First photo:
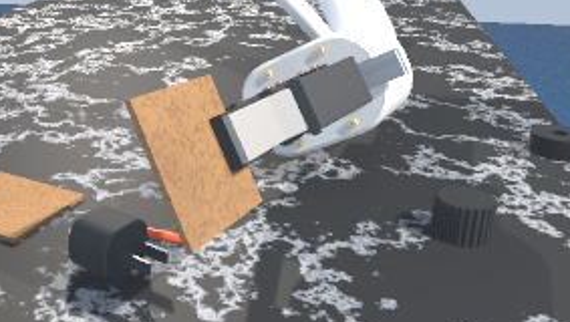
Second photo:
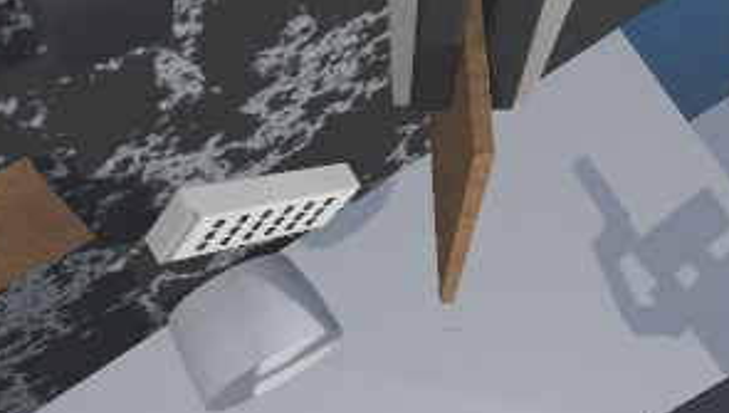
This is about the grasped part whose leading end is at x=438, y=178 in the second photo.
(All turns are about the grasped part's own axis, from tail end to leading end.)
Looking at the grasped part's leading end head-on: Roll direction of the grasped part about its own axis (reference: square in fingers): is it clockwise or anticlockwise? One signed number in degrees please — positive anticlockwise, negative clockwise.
-2
